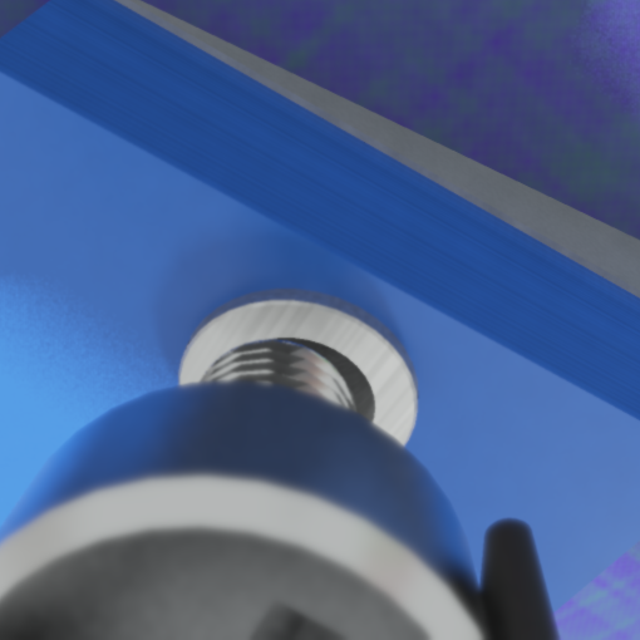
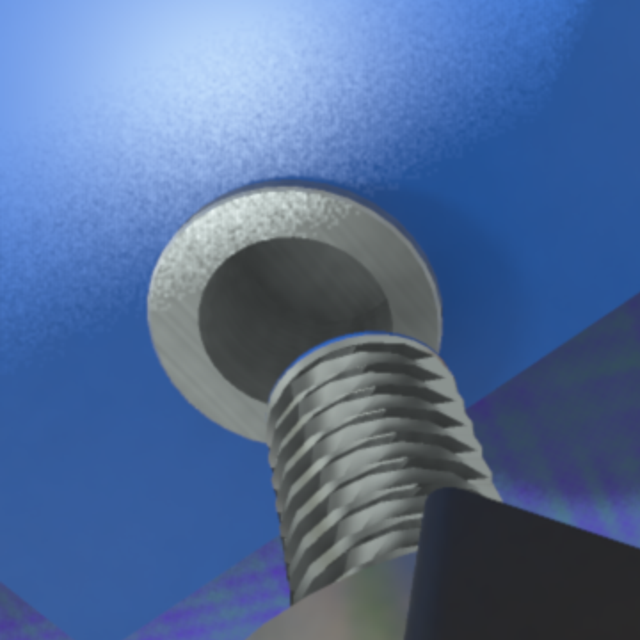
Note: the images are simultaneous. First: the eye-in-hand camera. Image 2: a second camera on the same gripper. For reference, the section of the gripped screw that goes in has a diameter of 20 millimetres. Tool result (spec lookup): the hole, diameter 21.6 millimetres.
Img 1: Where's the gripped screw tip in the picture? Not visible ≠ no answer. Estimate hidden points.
(273, 415)

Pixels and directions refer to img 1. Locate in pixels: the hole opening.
(295, 401)

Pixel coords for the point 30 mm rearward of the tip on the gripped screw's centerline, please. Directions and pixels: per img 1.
(244, 565)

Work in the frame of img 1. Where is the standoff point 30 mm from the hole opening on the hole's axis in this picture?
(252, 594)

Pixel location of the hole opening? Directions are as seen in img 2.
(296, 326)

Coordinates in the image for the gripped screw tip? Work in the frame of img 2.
(362, 403)

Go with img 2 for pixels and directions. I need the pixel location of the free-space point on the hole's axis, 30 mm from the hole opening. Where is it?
(239, 477)

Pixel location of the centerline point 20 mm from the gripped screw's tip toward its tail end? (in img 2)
(401, 553)

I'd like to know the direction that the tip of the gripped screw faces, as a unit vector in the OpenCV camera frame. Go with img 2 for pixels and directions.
[-0.32, -0.56, 0.76]

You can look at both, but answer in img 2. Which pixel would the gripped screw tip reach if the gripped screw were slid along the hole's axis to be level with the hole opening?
(372, 349)

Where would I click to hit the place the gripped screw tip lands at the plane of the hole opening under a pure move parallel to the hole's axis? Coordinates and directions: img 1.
(289, 349)

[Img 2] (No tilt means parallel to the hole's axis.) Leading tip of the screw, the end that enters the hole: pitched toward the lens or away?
Toward the lens

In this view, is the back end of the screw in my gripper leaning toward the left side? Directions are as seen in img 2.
No

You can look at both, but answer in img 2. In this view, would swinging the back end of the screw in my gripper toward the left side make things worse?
No
